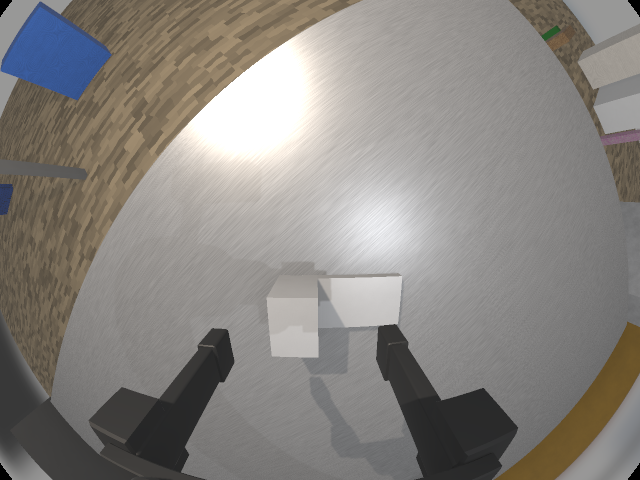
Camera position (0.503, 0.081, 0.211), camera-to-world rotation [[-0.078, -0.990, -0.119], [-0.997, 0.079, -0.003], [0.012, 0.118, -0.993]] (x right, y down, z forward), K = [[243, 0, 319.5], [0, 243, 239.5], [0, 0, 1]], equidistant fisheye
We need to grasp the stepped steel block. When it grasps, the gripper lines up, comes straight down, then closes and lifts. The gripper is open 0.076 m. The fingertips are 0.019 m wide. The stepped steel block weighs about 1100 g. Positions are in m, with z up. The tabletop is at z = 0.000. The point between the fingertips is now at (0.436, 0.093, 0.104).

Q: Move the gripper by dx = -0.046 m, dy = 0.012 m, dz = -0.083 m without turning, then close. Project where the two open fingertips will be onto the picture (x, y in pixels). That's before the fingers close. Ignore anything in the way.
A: (257, 343) and (341, 341)

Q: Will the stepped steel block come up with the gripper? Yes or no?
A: No
